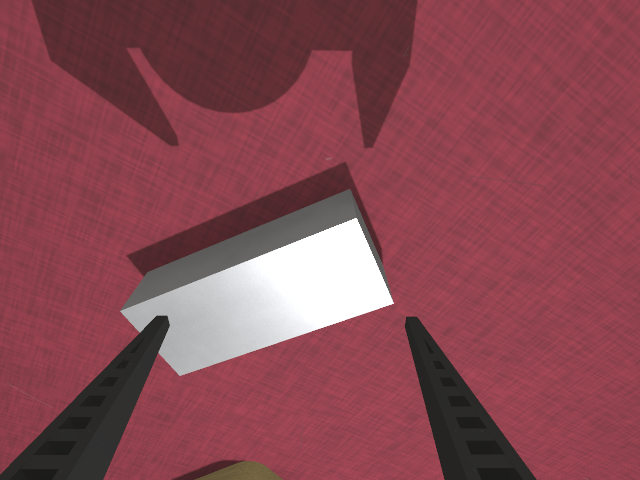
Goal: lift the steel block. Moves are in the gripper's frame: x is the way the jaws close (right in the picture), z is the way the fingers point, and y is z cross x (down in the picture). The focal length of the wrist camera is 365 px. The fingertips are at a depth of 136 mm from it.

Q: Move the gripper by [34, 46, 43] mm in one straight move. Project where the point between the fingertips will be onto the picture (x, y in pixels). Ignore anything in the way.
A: [358, 330]

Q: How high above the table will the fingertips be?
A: 53 mm

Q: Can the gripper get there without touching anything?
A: Yes.

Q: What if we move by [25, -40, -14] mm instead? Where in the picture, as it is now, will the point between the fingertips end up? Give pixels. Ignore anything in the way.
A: [366, 249]

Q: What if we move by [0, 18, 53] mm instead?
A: [295, 277]

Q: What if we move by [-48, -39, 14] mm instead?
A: [150, 209]
